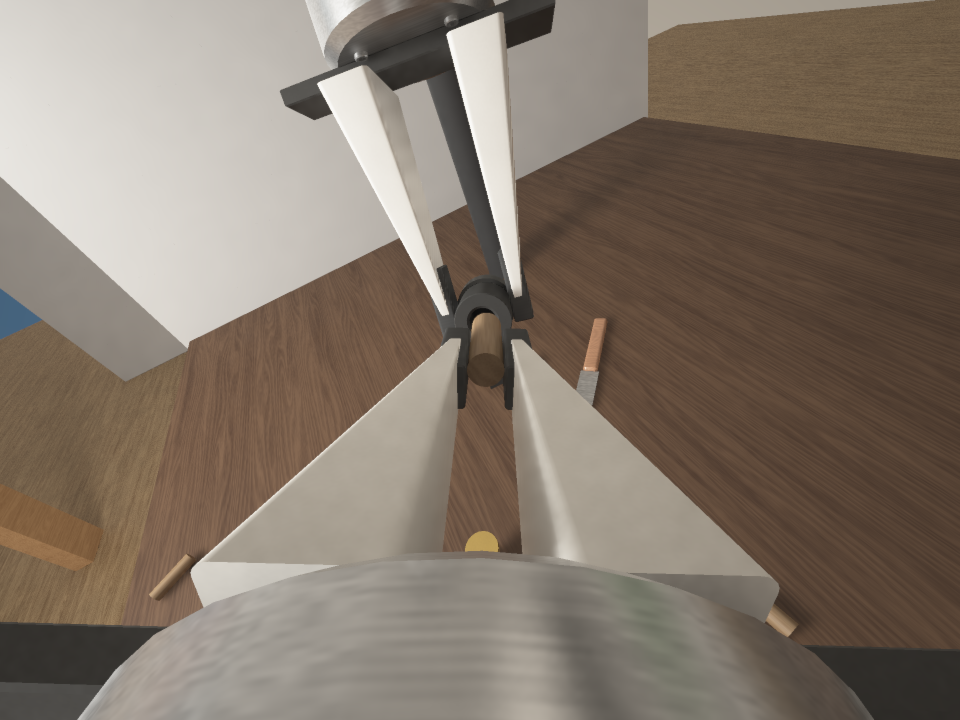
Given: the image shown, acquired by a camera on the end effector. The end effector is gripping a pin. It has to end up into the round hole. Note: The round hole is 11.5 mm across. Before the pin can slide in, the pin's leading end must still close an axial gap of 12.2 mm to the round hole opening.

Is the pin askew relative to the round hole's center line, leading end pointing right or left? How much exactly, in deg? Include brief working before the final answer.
Leading end at (486, 326)
30 mm back along its center line: (485, 357)
If it were straight, that would be at (480, 356)
The difference has a component of 5.6 px right
At about 3.13 px/mm, that's 5.6 / 3.13 = 1.8 mm
Its back end leans asin(1.8 / 30) = 3° that way, so its leading end points left
Final answer: Left, 3°
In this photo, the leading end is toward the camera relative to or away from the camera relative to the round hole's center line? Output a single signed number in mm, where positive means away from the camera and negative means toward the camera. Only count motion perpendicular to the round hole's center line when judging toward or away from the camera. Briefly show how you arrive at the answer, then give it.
Leading end at (486, 326), round hole at (483, 321)
Gap along the axis ≈ 12.2 mm
Pushed straight in, it lands at (488, 317)
Its miss has a component of 5.7 px toward the camera
Scale that way ≈ 2.29 px/mm
Offset = 5.7 / 2.29 = 2.5 mm
Final answer: -2.5
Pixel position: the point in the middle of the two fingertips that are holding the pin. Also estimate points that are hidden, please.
(486, 346)
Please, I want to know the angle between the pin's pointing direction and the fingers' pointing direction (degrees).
0°
